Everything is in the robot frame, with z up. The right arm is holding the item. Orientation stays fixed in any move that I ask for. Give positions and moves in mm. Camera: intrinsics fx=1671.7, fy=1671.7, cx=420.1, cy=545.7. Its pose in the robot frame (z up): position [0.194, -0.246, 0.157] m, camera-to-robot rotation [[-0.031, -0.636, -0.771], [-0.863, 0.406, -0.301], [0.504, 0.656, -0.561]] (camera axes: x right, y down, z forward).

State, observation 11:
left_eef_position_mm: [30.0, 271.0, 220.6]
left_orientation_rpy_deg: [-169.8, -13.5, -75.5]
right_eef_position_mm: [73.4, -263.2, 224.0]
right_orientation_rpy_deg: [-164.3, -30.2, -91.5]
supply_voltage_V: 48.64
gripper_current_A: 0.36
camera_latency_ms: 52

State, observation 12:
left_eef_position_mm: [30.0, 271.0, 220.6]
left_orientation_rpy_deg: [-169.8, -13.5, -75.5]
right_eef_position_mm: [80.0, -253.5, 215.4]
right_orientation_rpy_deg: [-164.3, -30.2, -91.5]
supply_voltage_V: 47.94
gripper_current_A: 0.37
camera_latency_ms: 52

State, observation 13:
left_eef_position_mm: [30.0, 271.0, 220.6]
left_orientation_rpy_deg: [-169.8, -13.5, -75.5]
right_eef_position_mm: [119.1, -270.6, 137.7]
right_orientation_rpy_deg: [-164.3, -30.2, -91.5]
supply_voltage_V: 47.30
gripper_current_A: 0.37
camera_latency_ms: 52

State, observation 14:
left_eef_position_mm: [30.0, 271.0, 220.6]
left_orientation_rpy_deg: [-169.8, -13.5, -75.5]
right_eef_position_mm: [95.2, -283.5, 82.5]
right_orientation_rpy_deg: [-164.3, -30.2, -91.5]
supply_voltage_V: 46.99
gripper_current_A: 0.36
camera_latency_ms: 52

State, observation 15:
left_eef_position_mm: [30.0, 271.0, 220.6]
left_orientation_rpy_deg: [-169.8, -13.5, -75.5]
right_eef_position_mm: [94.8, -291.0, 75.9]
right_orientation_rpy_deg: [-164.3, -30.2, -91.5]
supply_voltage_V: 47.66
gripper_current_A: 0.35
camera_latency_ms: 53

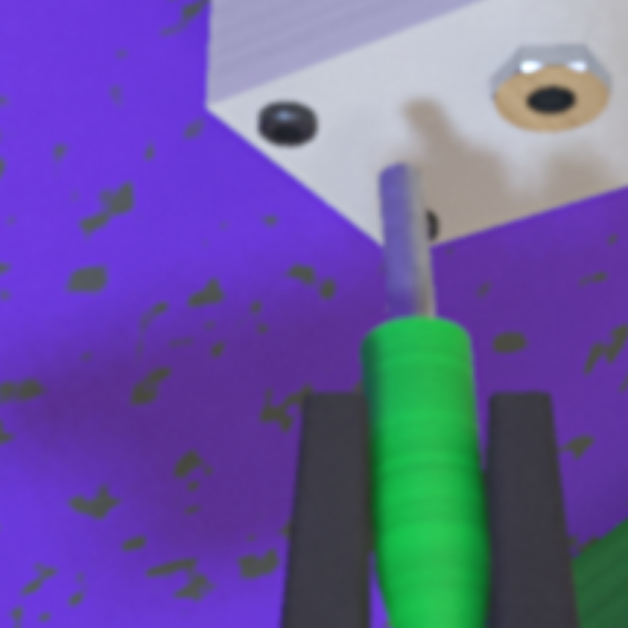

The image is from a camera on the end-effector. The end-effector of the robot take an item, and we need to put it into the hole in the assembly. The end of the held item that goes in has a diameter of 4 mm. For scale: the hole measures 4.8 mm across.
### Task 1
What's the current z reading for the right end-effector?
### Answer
75.9 mm
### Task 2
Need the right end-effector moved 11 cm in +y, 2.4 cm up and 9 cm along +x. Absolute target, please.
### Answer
[184.8, -181.0, 99.9]
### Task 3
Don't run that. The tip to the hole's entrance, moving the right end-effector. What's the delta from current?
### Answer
[0.0, -16.9, -1.6]
